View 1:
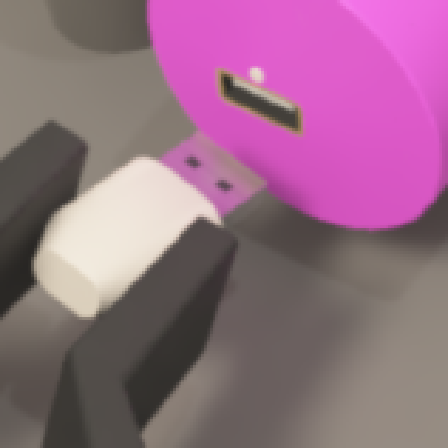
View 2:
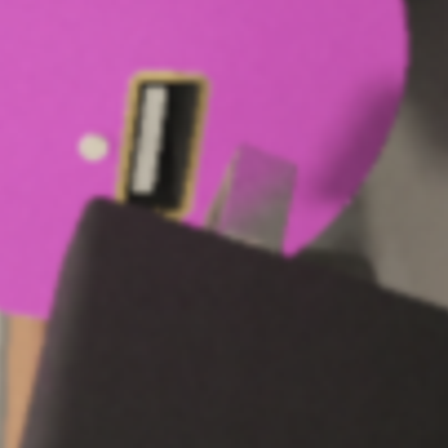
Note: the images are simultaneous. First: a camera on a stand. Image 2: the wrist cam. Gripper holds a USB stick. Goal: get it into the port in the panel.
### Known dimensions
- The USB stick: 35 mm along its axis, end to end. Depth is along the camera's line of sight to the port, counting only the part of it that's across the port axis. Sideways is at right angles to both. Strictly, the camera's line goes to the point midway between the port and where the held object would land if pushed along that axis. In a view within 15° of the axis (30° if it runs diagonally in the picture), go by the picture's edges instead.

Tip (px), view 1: (229, 168)
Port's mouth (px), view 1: (260, 102)
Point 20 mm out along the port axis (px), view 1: (174, 199)
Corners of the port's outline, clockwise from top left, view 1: (220, 71), (297, 107), (299, 132), (223, 97)
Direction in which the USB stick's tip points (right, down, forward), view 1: [0.55, -0.52, 0.66]
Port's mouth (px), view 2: (161, 146)
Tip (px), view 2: (240, 211)
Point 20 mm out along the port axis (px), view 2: (191, 324)
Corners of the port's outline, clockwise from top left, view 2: (138, 78), (202, 80), (182, 211), (121, 210)
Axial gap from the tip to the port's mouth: 8.2 mm
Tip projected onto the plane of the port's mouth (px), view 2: (225, 145)
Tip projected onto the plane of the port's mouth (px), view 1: (264, 129)
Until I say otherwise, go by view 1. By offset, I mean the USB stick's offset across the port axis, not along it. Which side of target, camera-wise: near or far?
Far.
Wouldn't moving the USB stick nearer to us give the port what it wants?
Yes
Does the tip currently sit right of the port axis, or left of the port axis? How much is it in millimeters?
Right, 2.8 mm
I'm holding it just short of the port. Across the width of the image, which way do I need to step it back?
To the left.
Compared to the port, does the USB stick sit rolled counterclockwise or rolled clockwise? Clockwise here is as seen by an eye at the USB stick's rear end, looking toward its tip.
Clockwise
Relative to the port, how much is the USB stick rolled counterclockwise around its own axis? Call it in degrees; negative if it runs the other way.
-13
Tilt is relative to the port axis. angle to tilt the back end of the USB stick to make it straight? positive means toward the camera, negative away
-13°
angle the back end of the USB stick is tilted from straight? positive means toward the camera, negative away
+13°
